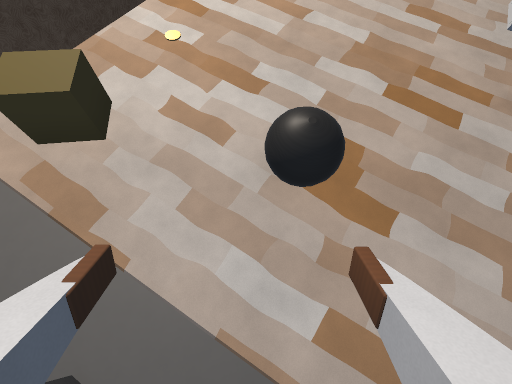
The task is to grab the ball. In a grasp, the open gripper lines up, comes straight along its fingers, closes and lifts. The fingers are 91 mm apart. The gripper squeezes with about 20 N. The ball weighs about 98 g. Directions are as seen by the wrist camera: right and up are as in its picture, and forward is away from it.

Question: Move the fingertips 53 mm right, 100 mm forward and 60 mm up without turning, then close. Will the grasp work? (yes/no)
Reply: no

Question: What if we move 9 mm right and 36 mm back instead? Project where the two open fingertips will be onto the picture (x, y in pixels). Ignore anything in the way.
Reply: (73, 295) and (434, 296)

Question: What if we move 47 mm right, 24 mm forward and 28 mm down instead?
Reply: (241, 306) and (431, 306)

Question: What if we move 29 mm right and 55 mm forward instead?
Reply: (213, 235) and (366, 237)

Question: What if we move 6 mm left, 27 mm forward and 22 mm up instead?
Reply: (131, 199) and (319, 202)
